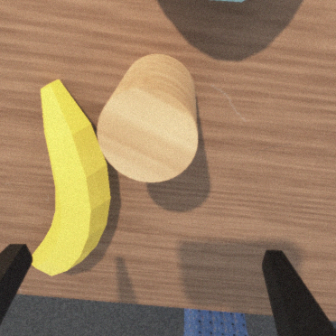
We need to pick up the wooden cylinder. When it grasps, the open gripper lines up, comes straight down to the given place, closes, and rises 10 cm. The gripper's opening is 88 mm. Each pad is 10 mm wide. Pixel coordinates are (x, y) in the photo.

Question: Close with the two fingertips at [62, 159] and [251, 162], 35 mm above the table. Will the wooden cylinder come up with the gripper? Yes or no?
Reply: No
